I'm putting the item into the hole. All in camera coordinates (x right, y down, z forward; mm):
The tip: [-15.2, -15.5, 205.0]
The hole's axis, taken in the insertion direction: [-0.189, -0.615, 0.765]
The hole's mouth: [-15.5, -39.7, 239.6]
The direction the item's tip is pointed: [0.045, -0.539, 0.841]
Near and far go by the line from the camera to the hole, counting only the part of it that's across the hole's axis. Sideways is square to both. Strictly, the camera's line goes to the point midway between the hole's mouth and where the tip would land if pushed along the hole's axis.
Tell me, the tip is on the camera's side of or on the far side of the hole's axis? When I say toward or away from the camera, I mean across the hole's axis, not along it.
Camera's side

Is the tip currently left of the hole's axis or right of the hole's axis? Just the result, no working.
Left

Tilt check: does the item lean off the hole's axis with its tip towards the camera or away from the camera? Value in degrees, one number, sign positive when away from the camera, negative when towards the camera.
9

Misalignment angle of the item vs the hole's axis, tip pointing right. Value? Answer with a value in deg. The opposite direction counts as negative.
12
